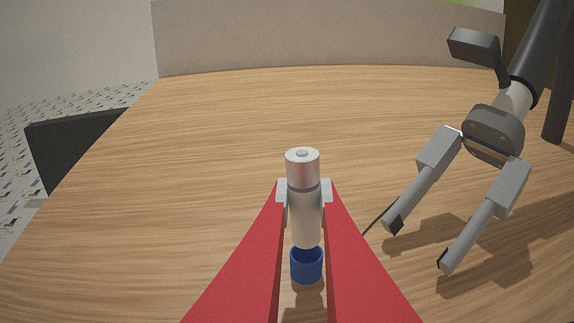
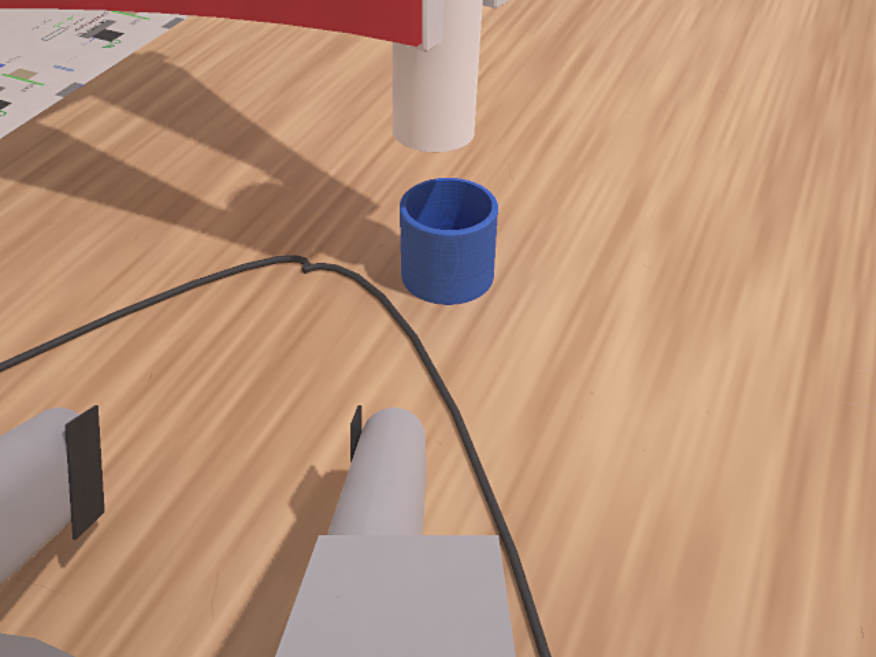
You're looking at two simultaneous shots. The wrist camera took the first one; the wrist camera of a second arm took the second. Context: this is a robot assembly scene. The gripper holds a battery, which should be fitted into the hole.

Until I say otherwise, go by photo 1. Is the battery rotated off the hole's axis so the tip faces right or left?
Right
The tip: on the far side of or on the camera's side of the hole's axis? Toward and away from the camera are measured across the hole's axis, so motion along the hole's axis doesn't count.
Camera's side
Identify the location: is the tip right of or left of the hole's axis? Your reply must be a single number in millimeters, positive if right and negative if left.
-0.4
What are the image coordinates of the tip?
(306,239)
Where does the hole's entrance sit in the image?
(306,252)
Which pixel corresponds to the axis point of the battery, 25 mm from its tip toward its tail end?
(305,212)
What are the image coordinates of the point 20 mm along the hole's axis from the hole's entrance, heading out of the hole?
(306,233)
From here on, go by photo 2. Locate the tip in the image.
(433,132)
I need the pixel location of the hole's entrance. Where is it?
(448,204)
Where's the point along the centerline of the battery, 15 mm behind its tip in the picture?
(434,78)
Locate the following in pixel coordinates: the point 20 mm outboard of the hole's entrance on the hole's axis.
(450,138)
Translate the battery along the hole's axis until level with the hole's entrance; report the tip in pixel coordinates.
(432,196)
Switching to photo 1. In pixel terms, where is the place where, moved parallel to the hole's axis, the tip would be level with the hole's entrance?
(305,257)
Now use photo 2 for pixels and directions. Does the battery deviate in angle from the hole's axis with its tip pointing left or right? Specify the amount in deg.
1° left
